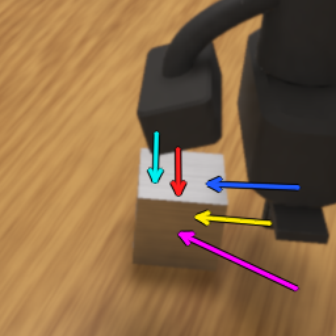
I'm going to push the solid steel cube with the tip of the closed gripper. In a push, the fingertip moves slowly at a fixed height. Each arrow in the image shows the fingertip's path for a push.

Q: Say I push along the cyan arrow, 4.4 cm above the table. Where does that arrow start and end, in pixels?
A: From (156, 133) to (155, 180)

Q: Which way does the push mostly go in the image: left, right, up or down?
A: down

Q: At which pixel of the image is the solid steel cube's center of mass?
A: (178, 208)

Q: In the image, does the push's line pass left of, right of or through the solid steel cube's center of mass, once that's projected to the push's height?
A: Left of it

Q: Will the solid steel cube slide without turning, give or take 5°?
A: No.
